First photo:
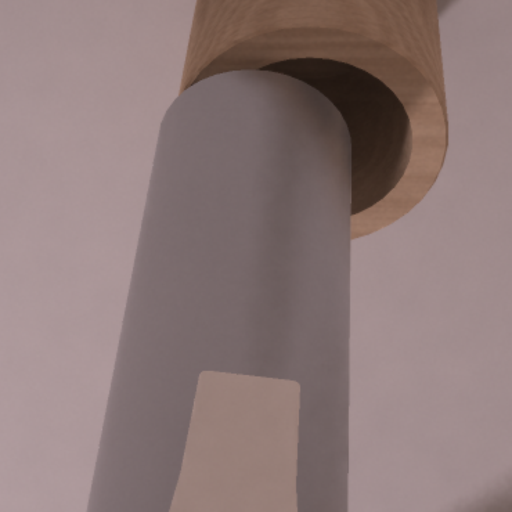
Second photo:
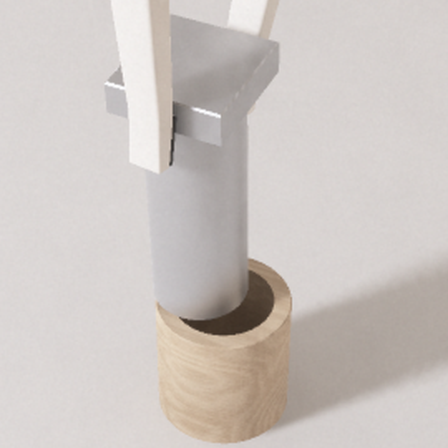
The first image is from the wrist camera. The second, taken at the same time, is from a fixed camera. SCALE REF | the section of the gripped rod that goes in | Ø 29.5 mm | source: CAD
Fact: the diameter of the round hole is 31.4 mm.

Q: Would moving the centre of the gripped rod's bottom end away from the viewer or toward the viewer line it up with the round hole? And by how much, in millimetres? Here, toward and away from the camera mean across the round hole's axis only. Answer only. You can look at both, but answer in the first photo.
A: 0.0 mm

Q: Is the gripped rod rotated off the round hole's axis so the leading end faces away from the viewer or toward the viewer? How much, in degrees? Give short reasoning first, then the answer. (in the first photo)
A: Leading end at (254, 150)
30 mm back along its center line: (239, 297)
If it were straight, that would be at (239, 292)
The difference has a component of 5.5 px away from the viewer
At about 5.18 px/mm, that's 5.5 / 5.18 = 1.1 mm
Its rear end leans asin(1.1 / 30) = 2° that way, so its leading end points toward the viewer
So: toward, 2 degrees

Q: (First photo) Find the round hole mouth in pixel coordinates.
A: (308, 146)

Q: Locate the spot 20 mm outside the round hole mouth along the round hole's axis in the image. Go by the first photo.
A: (304, 235)

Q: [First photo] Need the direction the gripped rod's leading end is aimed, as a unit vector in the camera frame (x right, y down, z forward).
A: [0.08, -0.77, 0.63]

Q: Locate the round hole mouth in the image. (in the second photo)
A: (223, 299)

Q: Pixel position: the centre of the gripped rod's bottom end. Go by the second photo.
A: (200, 285)

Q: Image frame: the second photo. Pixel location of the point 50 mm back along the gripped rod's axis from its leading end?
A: (195, 163)

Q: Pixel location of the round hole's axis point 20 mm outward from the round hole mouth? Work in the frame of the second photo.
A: (223, 252)

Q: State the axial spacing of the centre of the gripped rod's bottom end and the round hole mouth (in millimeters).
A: 1.9 mm

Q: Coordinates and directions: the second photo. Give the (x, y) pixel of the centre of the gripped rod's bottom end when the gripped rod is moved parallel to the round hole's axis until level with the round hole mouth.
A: (200, 289)

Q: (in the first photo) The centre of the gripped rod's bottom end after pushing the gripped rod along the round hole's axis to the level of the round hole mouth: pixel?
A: (255, 142)

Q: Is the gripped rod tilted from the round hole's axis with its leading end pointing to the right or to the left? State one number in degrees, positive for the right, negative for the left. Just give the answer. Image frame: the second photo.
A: 1

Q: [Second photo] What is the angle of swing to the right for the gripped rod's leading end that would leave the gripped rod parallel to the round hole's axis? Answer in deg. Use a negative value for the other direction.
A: -1

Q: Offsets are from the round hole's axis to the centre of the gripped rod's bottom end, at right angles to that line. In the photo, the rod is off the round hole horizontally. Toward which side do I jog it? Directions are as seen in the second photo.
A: The right side

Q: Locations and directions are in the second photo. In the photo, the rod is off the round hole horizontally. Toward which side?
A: The left side
